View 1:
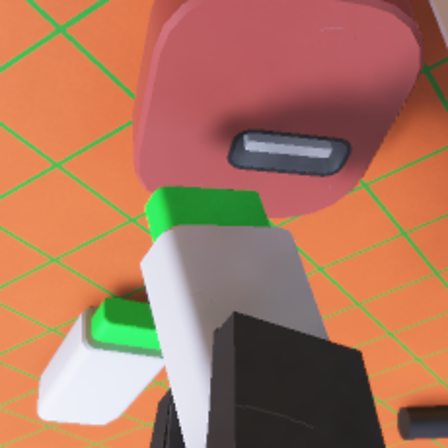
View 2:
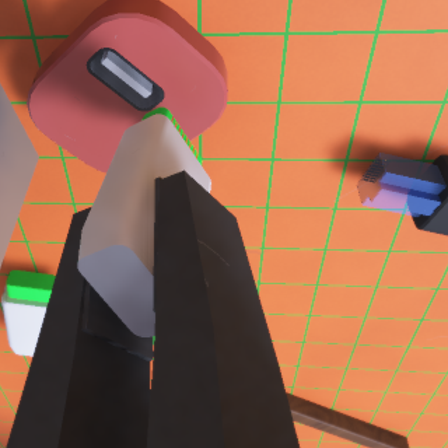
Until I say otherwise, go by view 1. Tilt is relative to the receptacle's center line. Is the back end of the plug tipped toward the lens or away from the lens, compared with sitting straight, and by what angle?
Away from the lens, 8.5°
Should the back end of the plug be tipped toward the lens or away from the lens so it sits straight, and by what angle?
Toward the lens, 8.5°
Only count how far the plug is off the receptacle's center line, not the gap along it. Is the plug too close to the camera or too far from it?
Too close
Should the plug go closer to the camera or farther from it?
Farther
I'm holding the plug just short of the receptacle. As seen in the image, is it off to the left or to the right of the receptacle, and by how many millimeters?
To the left, 12.6 mm
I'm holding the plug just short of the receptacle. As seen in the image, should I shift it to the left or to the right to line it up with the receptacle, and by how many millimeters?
To the right, 12.6 mm
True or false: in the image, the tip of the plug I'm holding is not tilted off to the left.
False
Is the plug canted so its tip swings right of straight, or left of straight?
Left
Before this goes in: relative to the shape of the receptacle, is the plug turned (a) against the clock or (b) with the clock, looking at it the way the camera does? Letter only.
b
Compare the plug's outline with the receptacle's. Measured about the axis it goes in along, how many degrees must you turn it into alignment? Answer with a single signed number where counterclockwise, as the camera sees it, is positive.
+12.2 degrees
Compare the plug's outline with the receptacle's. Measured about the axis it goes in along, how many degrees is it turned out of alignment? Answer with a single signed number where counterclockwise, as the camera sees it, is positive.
-12.2 degrees
